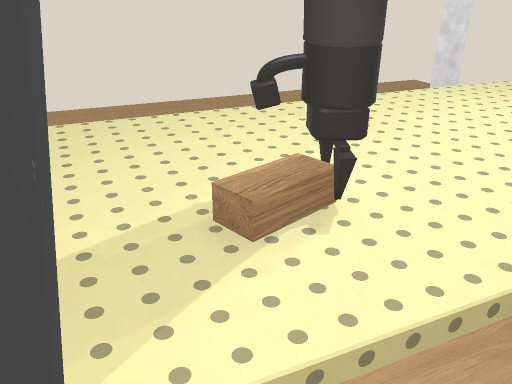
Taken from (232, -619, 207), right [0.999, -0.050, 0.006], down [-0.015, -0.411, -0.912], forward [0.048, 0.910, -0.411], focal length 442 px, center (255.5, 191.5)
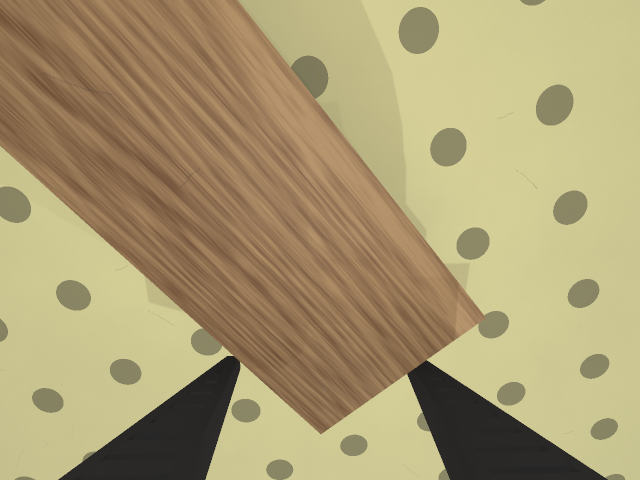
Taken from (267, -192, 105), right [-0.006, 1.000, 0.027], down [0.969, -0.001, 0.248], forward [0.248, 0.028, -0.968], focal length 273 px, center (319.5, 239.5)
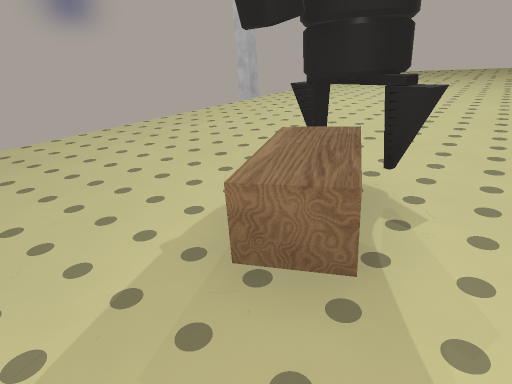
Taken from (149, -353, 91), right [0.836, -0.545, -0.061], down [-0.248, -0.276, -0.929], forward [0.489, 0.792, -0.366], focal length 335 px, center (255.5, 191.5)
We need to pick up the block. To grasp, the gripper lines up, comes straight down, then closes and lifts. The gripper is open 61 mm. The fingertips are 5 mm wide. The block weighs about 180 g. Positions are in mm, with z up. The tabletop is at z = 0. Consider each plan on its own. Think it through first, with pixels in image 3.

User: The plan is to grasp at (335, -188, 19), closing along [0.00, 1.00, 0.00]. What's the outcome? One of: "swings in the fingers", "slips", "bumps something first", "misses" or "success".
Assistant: Open fingertips: (322, 151) and (386, 167)
Their height above the table: 19 mm
Way in: clear.
The fingers overlap it by 23 mm from their tips.
They meet a corner or a slope.
That's too steep for friction to hold.
Answer: slips

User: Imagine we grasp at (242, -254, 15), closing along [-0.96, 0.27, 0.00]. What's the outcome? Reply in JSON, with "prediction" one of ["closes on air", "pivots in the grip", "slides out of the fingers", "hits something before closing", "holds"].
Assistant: Open fingertips: (254, 249) and (376, 223)
Their height above the table: 15 mm
Way in: clear.
The fingers overlap it by 27 mm from their tips.
They meet a corner or a slope.
That's too steep for friction to hold.
Answer: {"prediction": "slides out of the fingers"}
